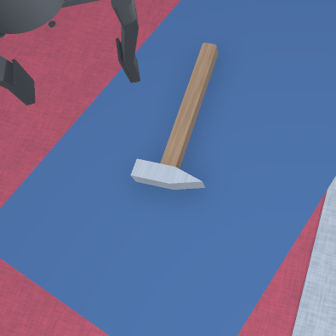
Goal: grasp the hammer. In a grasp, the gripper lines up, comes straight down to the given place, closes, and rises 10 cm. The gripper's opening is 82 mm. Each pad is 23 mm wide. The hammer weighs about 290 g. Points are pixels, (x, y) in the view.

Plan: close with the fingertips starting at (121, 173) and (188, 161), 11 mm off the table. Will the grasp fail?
No
